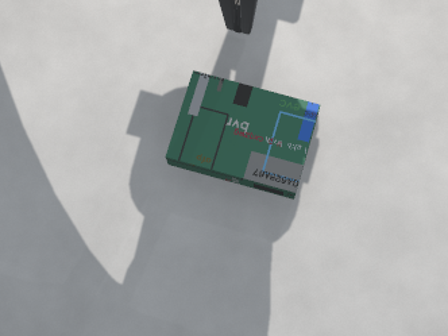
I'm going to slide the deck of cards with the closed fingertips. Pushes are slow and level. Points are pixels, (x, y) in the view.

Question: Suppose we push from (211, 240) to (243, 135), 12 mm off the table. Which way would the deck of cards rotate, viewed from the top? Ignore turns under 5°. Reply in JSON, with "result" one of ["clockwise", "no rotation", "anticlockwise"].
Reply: {"result": "no rotation"}
